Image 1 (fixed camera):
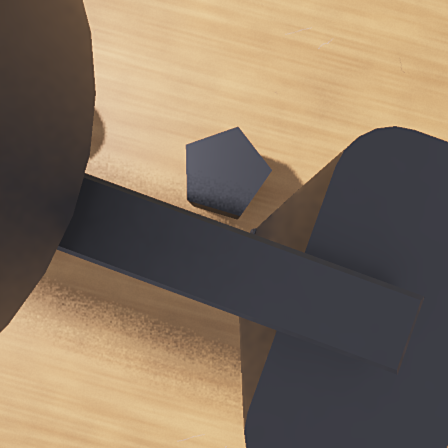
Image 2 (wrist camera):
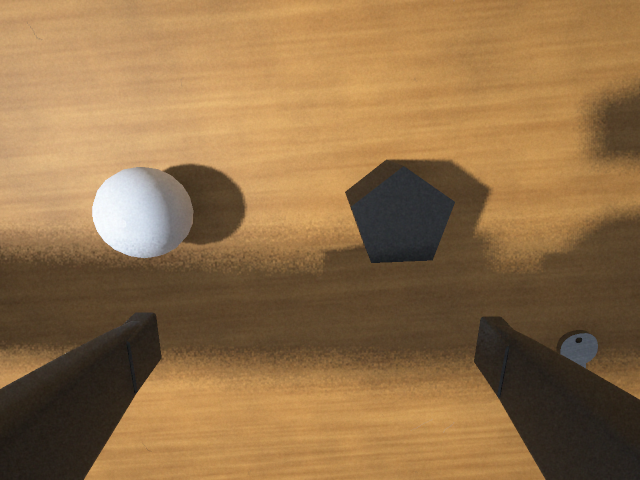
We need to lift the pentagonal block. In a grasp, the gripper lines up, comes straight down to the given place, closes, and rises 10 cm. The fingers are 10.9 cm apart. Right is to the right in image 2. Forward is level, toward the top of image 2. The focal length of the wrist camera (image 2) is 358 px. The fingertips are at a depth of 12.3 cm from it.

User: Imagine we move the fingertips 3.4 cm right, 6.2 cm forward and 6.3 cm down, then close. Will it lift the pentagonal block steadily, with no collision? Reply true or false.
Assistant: false
